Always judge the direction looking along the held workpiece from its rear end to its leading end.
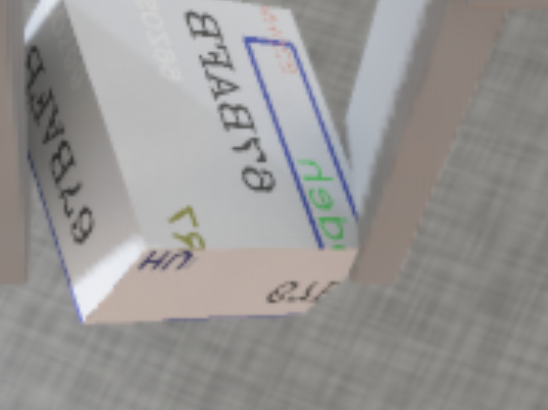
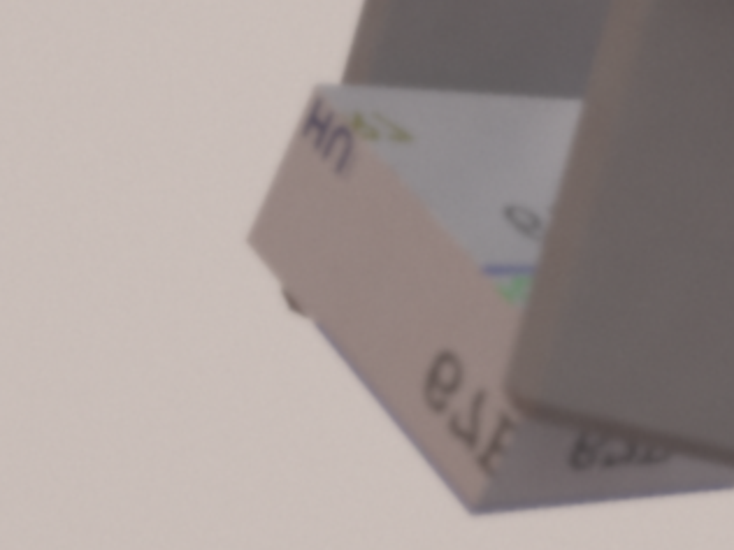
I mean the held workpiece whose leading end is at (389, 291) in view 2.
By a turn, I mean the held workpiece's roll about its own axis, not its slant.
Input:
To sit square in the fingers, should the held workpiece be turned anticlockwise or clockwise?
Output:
clockwise
